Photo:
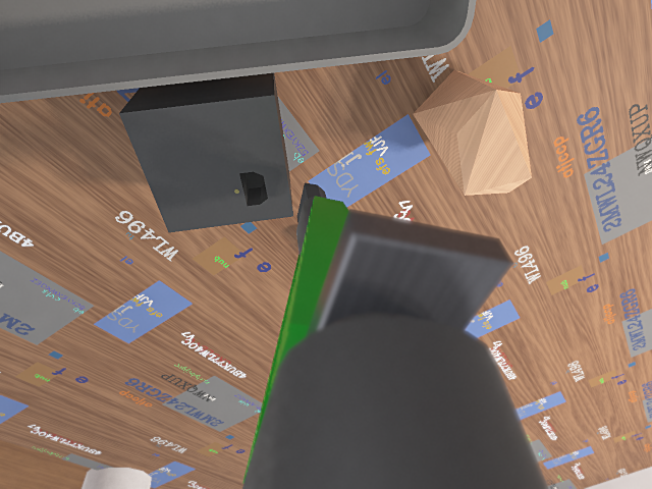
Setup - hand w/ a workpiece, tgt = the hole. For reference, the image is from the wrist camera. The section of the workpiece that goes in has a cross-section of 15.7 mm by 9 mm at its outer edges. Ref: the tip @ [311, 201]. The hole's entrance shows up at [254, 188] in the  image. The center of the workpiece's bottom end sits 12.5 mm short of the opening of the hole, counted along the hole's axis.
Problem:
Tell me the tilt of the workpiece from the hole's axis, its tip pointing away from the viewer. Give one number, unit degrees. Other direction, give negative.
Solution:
4

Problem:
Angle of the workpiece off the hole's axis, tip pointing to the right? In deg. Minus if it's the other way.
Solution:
-1

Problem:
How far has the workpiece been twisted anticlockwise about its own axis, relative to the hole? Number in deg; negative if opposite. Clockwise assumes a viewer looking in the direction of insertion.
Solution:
-18
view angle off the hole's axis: 30°
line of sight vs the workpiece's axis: 28°
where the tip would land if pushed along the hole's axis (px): [308, 186]
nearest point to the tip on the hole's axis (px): [253, 204]
